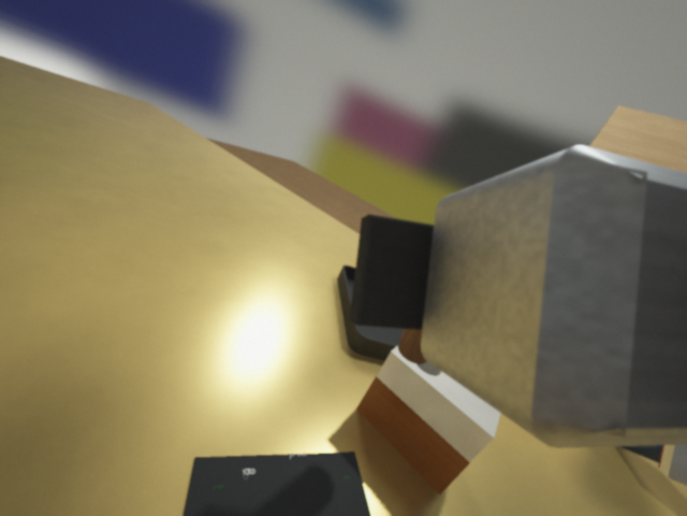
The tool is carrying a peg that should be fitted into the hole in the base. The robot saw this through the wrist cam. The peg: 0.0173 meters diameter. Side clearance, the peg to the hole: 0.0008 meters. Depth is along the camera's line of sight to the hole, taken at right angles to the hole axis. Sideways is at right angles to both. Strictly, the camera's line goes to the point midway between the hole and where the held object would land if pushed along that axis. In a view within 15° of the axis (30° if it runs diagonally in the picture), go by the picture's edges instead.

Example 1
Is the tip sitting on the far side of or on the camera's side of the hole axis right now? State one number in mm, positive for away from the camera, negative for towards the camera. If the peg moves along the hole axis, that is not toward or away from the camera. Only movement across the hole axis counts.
-23

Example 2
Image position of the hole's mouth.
[427, 362]

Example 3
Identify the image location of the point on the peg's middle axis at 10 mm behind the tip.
[419, 337]

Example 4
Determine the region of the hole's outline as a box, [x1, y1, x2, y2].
[413, 351, 441, 375]

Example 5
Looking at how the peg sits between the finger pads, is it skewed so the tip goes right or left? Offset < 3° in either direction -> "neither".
neither

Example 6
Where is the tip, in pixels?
[413, 351]

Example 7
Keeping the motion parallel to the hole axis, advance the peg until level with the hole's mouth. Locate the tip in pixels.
[400, 372]

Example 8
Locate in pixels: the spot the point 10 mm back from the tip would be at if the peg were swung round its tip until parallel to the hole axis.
[421, 338]
